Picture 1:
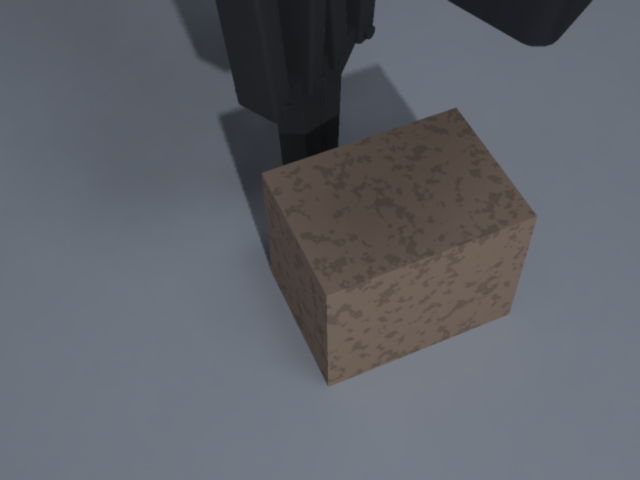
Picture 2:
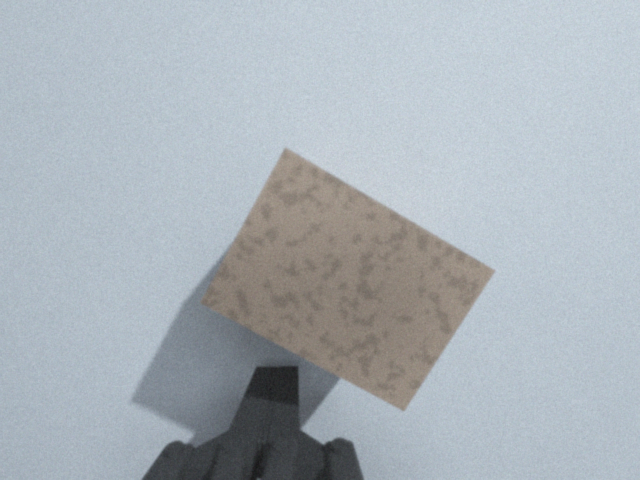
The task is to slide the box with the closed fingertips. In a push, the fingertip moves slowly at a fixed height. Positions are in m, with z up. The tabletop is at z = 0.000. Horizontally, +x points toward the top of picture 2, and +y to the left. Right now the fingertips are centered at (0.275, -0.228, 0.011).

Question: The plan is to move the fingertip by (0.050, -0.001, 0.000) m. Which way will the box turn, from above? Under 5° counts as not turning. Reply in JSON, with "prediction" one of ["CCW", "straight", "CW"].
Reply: {"prediction": "CW"}

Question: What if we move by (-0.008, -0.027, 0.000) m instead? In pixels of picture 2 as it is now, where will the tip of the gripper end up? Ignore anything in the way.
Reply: (345, 399)

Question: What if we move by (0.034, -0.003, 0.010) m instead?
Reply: (281, 306)

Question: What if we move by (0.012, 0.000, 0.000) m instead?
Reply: (277, 352)

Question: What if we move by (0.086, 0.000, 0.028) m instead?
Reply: (262, 149)

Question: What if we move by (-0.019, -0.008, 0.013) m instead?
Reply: (297, 447)

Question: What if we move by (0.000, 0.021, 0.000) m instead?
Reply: (223, 381)
